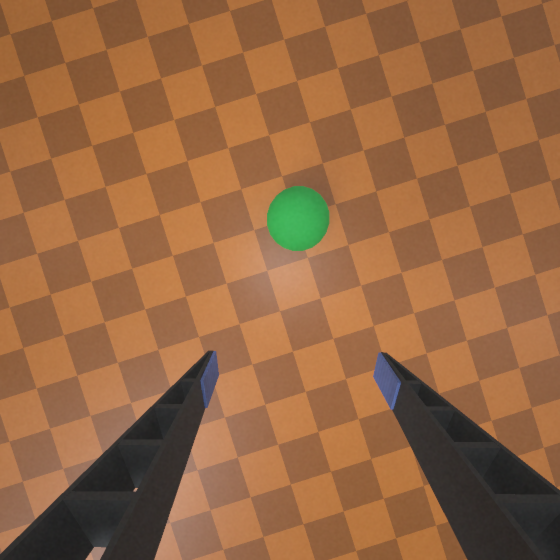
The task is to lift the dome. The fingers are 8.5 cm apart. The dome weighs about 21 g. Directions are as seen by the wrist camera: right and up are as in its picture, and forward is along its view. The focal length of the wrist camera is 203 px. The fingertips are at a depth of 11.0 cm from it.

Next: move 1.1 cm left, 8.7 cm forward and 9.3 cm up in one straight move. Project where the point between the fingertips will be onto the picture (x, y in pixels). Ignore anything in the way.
(277, 230)

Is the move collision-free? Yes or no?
No
